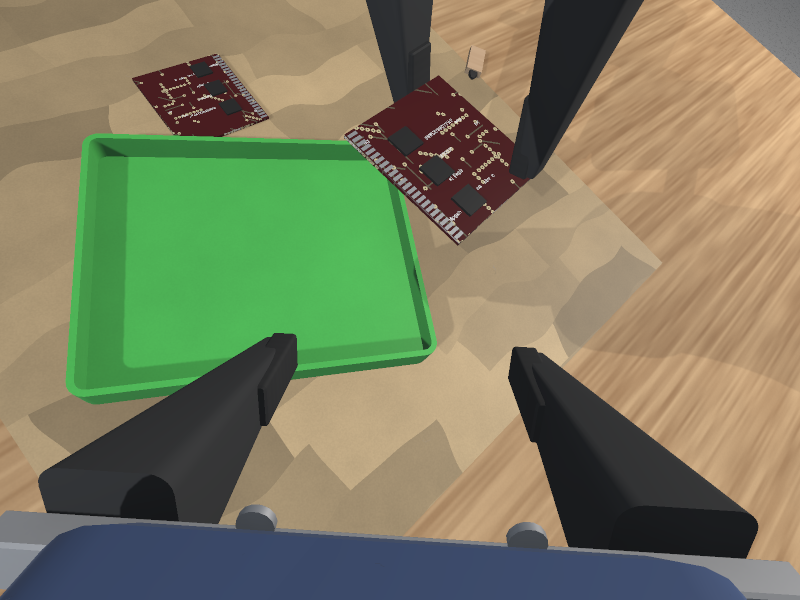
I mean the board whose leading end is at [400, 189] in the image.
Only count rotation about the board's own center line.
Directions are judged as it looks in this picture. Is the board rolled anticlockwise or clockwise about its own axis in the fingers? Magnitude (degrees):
clockwise, 20°
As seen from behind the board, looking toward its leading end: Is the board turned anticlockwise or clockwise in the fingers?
anticlockwise
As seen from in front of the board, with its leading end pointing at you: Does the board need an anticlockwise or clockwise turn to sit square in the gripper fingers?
anticlockwise
